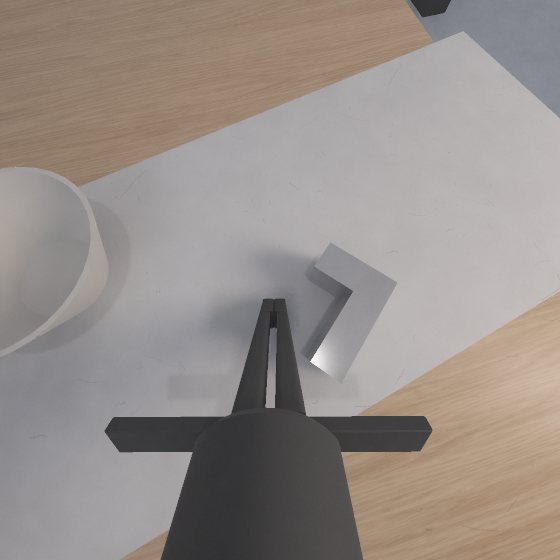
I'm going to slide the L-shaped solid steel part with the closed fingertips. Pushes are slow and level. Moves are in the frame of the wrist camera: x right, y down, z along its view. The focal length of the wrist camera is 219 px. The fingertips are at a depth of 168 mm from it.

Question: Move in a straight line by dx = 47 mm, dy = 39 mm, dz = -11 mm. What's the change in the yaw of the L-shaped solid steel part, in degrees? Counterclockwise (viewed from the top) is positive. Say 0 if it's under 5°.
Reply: 35
